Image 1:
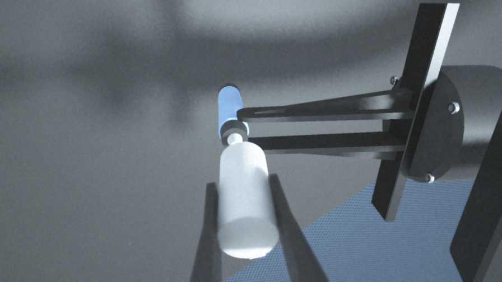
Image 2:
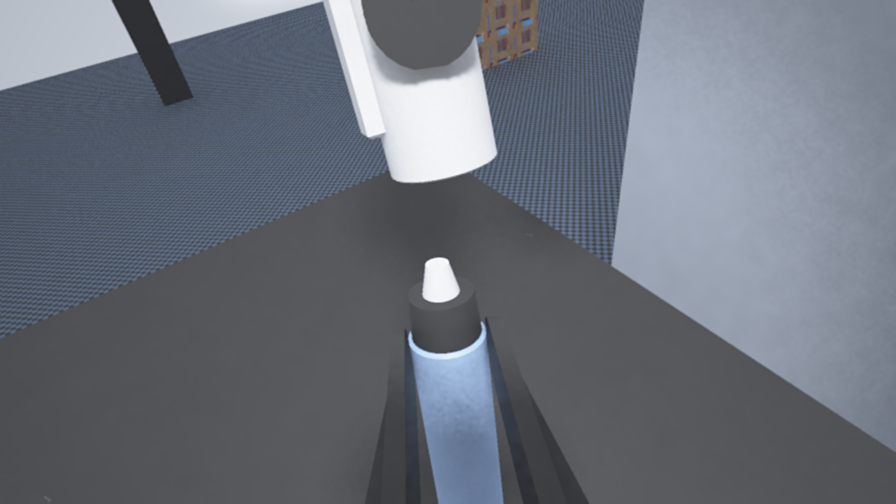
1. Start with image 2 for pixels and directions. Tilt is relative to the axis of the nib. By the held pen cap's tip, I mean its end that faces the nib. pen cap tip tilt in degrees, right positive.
6
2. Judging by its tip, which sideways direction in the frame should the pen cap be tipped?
Left
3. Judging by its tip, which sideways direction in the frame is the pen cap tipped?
Right
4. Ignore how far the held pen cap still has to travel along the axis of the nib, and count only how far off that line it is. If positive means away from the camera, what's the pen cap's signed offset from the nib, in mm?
-1.7 mm
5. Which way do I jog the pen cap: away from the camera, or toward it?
away
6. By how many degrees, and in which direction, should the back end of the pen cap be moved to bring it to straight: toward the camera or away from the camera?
2°, toward the camera
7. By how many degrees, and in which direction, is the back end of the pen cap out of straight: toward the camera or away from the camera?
2°, away from the camera
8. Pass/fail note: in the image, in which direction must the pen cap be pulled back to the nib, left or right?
Left
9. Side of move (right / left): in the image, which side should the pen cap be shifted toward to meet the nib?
Left
